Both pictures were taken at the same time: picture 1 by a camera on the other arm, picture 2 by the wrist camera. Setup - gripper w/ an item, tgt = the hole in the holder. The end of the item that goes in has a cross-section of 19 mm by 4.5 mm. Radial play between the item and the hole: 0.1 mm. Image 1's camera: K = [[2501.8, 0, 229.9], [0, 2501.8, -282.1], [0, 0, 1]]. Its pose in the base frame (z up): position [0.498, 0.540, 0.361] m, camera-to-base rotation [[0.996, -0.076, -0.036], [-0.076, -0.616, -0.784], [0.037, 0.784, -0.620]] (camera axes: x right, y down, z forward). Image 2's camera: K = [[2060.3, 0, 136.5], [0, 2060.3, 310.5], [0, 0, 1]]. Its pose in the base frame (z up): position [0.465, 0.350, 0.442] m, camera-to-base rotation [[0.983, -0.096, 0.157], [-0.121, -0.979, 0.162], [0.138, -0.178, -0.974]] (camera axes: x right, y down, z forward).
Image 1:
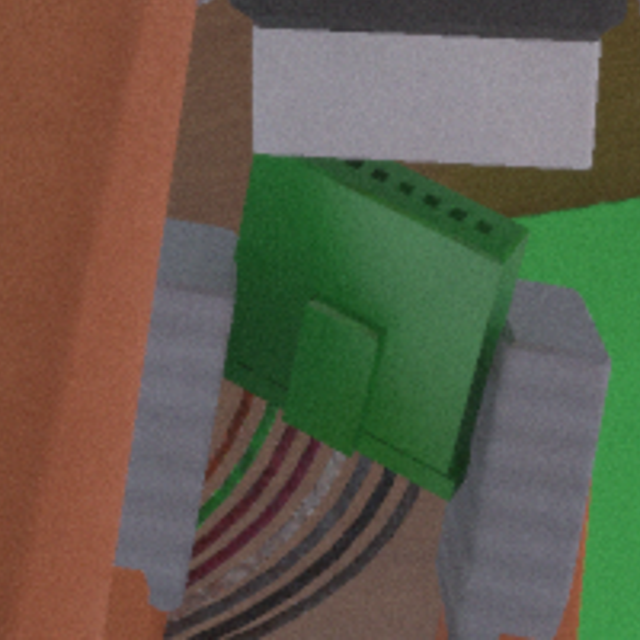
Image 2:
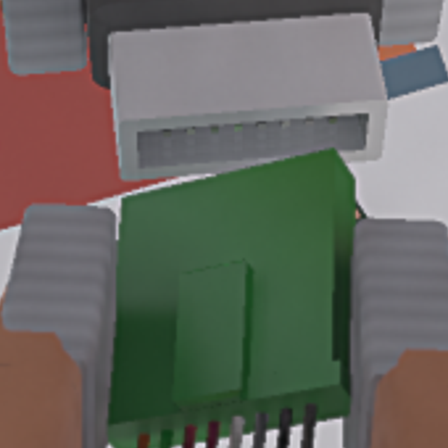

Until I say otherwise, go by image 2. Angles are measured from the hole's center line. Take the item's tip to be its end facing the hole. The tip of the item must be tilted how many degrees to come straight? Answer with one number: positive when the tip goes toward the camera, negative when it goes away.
-3.0°
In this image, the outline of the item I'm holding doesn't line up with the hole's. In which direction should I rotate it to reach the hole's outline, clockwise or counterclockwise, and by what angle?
Clockwise, 25.5°.
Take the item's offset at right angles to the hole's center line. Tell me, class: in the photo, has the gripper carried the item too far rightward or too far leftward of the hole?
It has carried it too far leftward.
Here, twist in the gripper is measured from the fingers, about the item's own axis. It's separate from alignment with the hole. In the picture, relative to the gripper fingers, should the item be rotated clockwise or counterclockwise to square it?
It should be rotated clockwise.
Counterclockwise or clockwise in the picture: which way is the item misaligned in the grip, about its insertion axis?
counterclockwise
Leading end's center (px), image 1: (392, 181)
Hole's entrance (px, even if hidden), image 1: (422, 126)
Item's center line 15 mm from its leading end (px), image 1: (355, 341)
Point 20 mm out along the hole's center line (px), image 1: (414, 361)
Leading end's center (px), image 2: (237, 184)
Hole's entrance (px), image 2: (252, 140)
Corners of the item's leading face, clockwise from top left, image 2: (121, 194), (334, 144), (355, 175), (145, 222)
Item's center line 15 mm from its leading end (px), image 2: (229, 342)
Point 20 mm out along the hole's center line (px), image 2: (284, 336)
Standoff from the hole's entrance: 4.6 mm
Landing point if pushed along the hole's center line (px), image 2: (230, 142)
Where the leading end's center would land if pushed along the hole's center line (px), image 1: (394, 126)
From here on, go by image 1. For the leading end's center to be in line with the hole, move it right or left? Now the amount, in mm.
1.9 mm right
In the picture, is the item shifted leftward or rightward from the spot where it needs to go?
It's shifted leftward.
